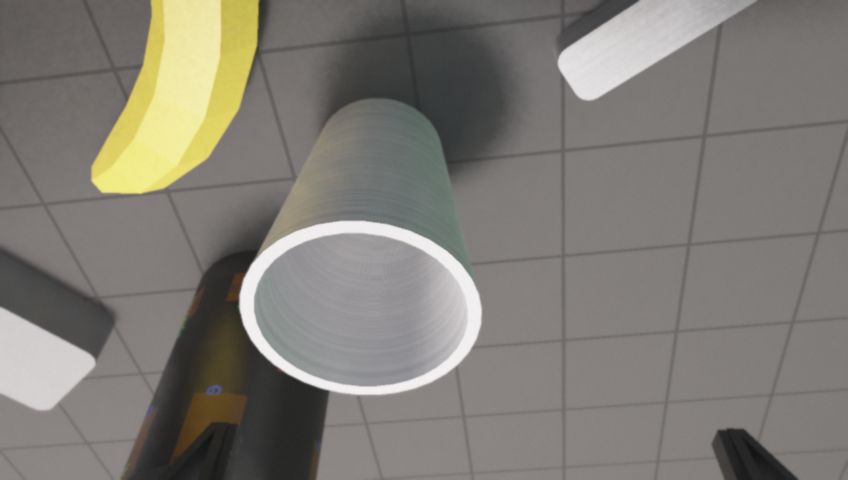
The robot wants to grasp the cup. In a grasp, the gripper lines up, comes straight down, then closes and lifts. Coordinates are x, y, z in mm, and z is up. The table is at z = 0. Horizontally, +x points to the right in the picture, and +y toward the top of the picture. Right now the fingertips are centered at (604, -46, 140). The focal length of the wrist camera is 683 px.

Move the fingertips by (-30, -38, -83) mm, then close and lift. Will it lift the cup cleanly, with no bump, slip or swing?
Yes
